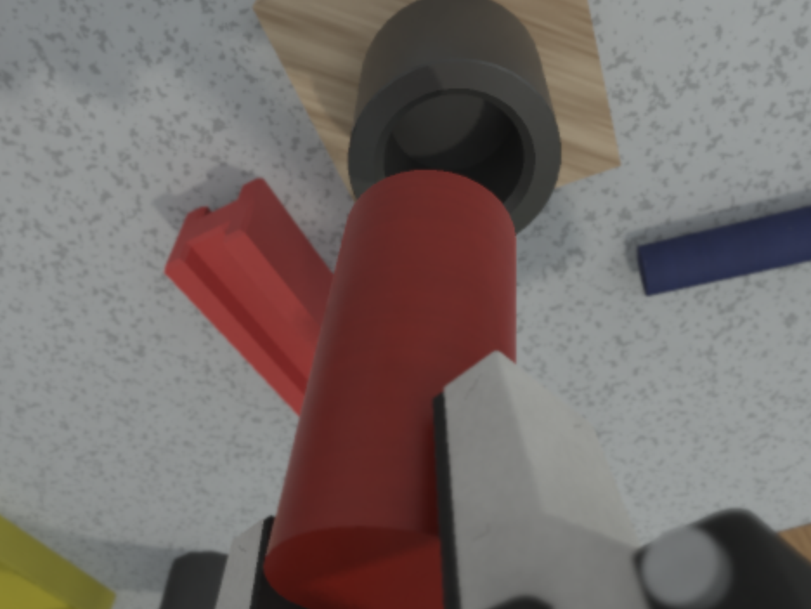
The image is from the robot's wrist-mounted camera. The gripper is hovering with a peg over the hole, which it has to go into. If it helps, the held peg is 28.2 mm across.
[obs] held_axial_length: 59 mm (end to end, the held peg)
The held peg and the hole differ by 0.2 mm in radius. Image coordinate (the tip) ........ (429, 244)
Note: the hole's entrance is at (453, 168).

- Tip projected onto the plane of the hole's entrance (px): (429, 144)
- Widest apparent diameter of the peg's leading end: 171 px
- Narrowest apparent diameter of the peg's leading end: 136 px
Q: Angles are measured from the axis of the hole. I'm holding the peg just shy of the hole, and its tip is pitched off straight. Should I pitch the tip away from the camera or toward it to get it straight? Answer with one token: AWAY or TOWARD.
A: AWAY
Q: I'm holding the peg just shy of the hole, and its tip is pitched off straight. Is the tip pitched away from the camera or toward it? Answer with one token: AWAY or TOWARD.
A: TOWARD
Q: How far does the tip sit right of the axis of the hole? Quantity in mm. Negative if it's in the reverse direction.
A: -4.7
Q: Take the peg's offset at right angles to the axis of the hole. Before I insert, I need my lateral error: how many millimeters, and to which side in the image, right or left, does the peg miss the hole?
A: 4.7 mm, left
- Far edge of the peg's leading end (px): (432, 307)
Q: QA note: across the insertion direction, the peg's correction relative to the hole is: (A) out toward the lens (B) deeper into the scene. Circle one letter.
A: B
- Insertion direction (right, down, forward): [0.04, -0.73, 0.68]
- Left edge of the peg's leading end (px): (345, 243)
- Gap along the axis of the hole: 33.9 mm
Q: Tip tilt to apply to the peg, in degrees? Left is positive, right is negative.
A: +4°
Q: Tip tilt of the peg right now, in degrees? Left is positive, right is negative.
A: -4°
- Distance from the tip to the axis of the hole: 7.2 mm
